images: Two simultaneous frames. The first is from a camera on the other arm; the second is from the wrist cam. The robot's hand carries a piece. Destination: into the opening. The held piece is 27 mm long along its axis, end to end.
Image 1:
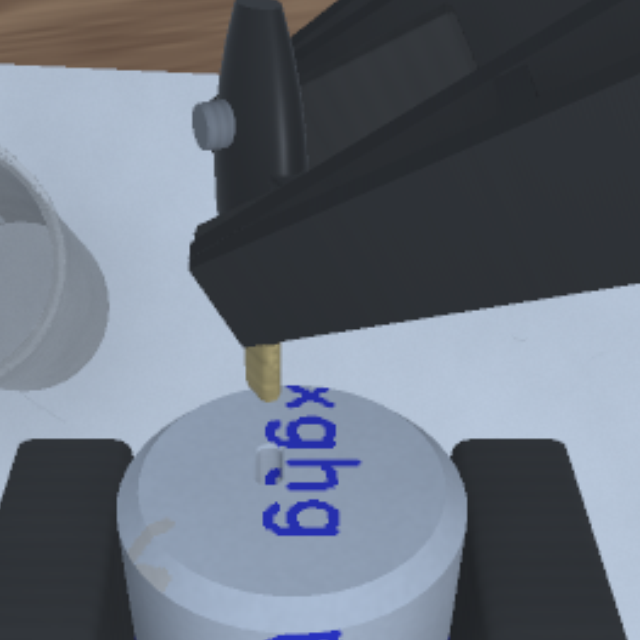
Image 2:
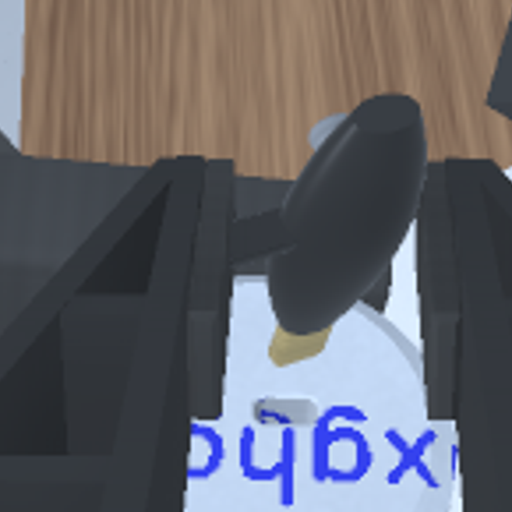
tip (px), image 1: [263, 391]
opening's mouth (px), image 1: [269, 464]
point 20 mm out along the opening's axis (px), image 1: [265, 240]
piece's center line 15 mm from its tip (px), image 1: [260, 194]
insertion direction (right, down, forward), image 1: [0.00, 0.69, 0.73]
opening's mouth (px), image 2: [285, 409]
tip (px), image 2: [294, 353]
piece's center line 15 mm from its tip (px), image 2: [342, 229]
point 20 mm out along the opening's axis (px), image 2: [291, 248]
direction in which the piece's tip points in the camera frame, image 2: [-0.20, 0.60, 0.77]
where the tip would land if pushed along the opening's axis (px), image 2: [292, 404]
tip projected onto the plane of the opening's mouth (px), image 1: [264, 460]
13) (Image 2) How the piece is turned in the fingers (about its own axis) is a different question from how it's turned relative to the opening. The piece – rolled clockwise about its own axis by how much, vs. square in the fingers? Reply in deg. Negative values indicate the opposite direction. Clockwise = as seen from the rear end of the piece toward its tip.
-25.7
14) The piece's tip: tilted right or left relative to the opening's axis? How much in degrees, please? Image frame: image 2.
left, 9.6°
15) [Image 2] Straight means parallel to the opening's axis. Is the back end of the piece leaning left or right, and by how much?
Right, 9.6°
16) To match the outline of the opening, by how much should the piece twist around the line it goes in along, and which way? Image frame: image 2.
Clockwise, 25.9°.
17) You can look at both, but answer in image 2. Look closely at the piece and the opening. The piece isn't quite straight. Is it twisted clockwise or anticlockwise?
anticlockwise
